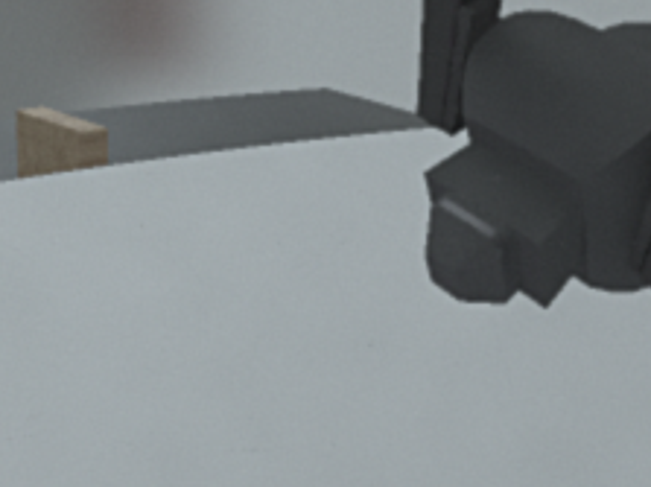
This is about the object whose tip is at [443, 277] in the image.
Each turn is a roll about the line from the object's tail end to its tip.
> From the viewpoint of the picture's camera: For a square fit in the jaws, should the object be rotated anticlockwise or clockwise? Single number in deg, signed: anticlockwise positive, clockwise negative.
-9

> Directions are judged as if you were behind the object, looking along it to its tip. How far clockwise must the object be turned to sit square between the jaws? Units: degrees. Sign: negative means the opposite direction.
-9

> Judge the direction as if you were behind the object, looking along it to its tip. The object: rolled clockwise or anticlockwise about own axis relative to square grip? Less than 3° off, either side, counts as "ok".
clockwise
